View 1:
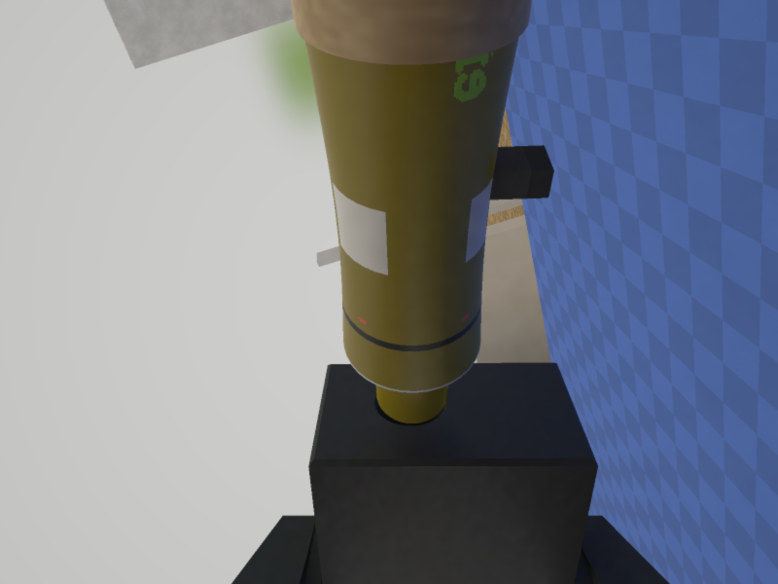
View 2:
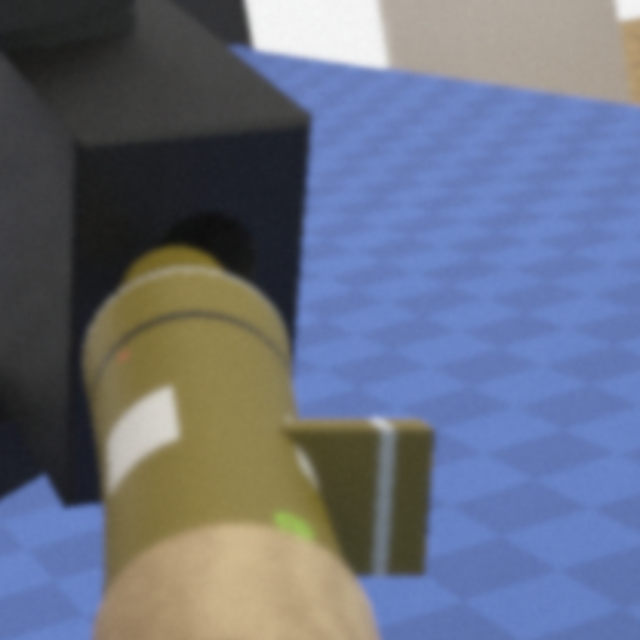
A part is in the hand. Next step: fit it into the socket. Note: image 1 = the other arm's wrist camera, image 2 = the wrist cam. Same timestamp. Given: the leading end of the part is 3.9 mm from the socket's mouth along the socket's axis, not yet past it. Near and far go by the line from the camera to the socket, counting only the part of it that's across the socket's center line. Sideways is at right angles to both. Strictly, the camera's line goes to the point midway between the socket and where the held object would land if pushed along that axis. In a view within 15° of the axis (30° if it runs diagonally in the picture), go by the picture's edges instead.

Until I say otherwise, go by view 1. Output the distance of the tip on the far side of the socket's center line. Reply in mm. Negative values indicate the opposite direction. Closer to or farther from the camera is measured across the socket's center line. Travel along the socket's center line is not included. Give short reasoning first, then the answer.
View 1: tip at (411, 394), socket at (410, 401)
View 2: tip at (175, 295), socket at (202, 266)
Let g be the gap along the axis, d the offset away from view 1's camera, and s the offset to the right in view 1
s ≈ 0.2 mm
In view 1 it looks 0.7 mm out along the axis: 0.77 g + 0.63 d = 0.7
In view 2 it looks -2.8 mm across the axis (right is positive): 0.76 d - 0.65 s = -2.8
Solving: g = 3.8 mm, d = -3.5 mm
So: -3.5

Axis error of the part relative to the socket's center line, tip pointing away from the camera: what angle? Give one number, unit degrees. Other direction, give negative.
17

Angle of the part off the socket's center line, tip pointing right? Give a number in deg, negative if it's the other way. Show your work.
Tip at (411, 394)
30 mm back along its center line: (411, 164)
If it were straight, that would be at (410, 122)
The difference has a component of 0.1 px right
At about 12.25 px/mm, that's 0.1 / 12.25 = 0.0 mm
Its back end leans asin(0.0 / 30) = 0° that way
So: 0

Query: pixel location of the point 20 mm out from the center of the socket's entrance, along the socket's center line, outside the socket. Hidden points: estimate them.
(409, 250)

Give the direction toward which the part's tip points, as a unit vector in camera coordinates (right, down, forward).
[0.03, 0.70, 0.71]

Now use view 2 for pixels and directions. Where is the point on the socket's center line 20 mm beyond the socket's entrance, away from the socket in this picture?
(317, 394)

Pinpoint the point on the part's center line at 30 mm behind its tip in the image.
(213, 527)

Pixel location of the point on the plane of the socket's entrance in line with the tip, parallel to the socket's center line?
(156, 272)

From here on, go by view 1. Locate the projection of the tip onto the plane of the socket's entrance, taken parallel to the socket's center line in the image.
(411, 421)

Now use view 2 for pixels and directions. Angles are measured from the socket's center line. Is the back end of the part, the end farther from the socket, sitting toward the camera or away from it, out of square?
Toward the camera

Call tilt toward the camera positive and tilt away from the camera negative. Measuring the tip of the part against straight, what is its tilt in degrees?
-11°
